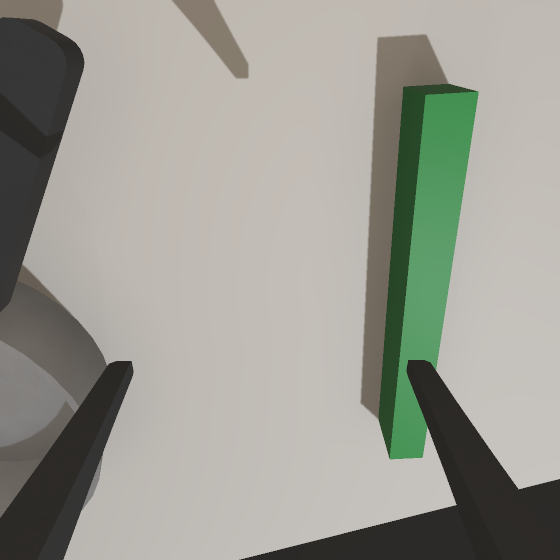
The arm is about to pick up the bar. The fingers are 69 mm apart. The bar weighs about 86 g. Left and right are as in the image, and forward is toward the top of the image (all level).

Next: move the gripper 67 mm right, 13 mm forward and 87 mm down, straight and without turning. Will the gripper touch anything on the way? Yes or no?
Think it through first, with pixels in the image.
Path of the gripper's tip: [270, 365] to [433, 199]
Height above the table: 102 mm to 15 mm
Nothing is in the way.
Answer: No
